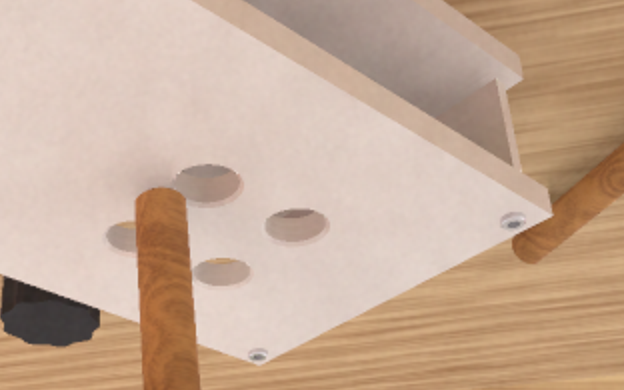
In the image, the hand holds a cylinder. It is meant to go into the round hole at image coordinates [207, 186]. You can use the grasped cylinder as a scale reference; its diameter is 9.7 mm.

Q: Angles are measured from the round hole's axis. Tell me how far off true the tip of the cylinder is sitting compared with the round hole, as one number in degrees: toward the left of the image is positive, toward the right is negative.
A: 3°
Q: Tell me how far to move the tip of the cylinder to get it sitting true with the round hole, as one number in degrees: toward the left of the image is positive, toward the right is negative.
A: -3°
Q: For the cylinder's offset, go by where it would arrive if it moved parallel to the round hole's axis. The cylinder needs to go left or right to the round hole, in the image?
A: Right
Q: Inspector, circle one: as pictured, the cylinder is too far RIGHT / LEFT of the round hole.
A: Left
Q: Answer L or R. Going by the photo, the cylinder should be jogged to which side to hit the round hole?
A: R
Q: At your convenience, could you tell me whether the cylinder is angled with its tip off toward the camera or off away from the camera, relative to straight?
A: Away
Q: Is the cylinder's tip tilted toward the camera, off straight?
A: No.
